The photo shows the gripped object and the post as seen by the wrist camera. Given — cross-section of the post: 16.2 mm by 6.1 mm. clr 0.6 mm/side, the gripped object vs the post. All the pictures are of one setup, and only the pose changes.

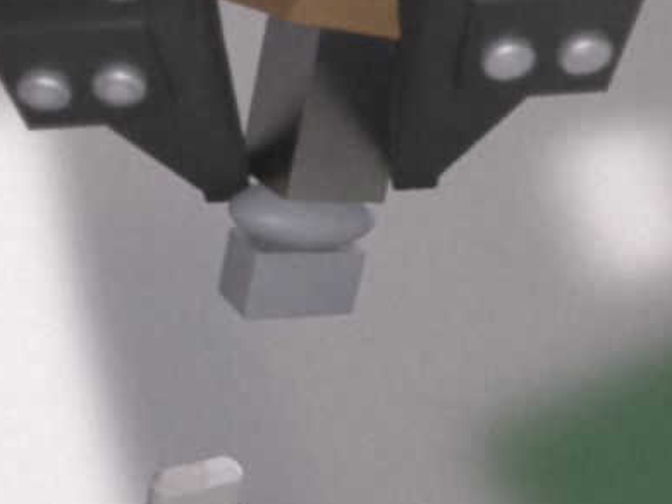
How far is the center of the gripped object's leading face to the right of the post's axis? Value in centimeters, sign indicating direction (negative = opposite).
0.91
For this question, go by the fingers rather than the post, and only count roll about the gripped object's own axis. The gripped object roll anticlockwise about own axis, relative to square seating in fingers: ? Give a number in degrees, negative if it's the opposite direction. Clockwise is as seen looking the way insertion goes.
30
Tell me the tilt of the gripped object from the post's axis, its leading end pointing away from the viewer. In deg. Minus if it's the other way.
0
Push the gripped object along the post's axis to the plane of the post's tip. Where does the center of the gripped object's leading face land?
[258, 445]
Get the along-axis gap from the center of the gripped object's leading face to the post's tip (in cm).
2.71

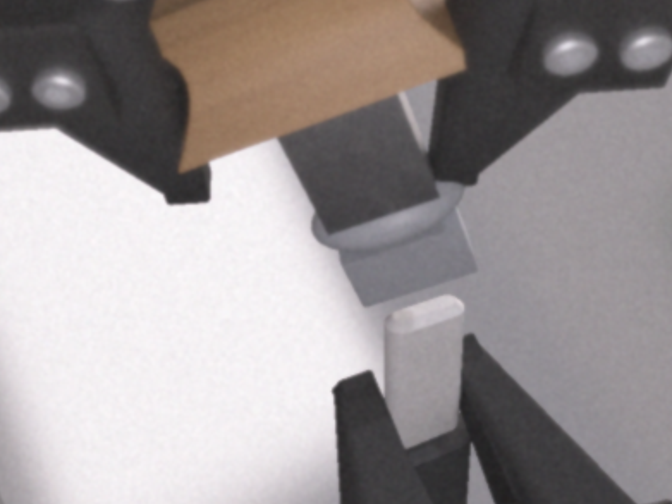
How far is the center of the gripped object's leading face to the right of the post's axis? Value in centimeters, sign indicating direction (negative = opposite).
-0.18
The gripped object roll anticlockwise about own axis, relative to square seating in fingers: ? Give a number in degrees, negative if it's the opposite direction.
1
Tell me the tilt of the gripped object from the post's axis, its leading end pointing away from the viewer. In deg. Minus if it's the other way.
13
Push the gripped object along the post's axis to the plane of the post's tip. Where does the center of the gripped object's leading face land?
[414, 311]
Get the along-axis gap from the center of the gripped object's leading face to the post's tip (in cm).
0.93

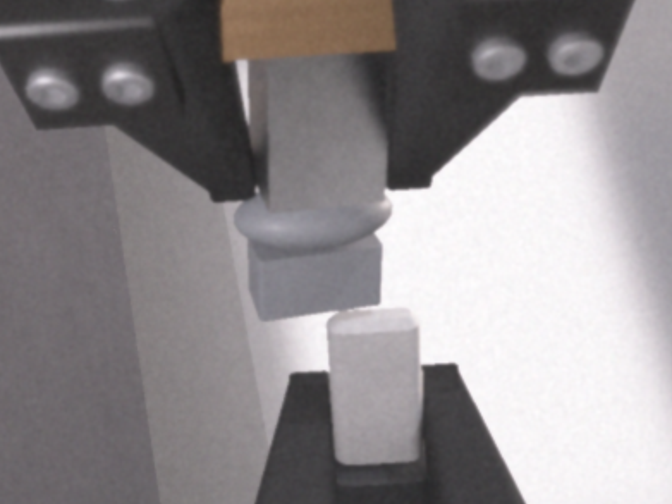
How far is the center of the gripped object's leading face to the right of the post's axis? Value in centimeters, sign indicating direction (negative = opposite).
-0.99
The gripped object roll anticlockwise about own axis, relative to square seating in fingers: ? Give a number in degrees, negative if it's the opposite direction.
14
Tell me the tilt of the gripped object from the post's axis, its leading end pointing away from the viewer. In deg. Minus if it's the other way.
-1
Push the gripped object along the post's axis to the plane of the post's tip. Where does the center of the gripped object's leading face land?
[314, 308]
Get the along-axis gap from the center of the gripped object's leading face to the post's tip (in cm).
0.23

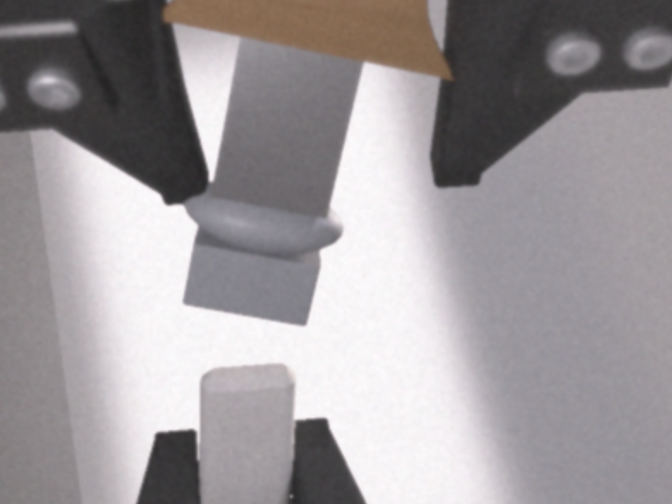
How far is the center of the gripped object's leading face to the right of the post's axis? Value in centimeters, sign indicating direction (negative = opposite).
-0.08
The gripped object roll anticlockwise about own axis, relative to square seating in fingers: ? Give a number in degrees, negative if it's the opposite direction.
1
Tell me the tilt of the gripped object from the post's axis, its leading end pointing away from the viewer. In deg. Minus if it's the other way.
-2
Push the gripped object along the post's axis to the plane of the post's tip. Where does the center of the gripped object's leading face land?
[245, 342]
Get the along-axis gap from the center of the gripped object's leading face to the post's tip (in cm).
0.83

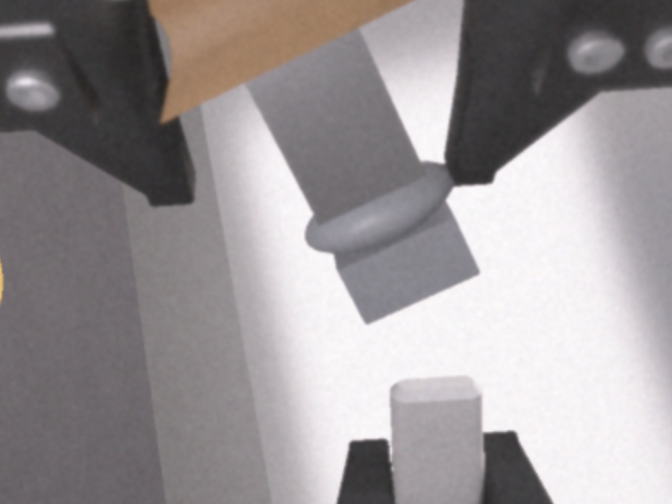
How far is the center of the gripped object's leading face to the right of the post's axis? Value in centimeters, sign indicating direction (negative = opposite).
-0.26
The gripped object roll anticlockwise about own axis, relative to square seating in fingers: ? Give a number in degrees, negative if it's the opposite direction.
2
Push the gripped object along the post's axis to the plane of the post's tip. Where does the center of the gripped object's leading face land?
[420, 370]
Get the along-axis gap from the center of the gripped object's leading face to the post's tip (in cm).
1.68

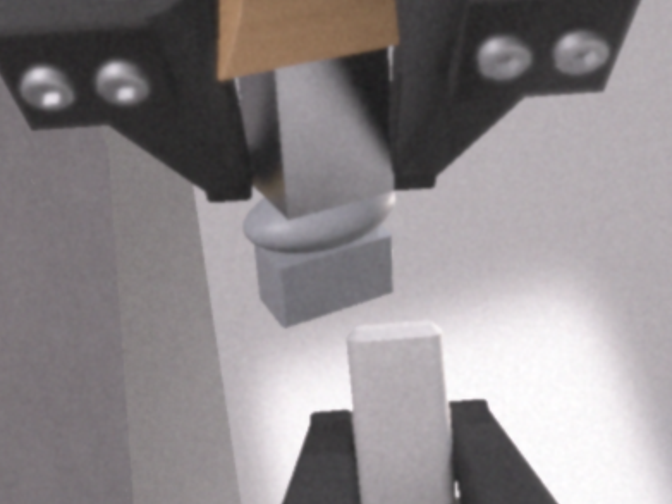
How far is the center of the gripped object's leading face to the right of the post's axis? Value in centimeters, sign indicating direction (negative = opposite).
-1.09
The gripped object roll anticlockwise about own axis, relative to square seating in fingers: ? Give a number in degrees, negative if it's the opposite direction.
25
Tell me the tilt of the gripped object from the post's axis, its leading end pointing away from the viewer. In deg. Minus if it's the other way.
22
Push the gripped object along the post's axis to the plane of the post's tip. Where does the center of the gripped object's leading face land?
[329, 325]
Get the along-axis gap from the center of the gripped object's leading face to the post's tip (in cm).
0.53

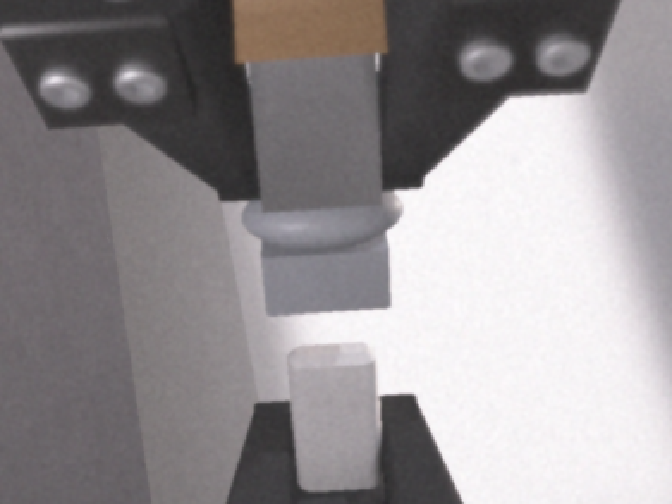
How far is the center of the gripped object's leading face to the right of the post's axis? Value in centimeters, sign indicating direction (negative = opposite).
0.00
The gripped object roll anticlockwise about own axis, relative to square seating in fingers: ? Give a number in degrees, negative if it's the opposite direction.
0
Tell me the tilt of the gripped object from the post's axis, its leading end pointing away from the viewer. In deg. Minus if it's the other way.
0
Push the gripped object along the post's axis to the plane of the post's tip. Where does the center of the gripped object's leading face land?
[331, 348]
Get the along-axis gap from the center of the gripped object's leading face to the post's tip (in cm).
1.11
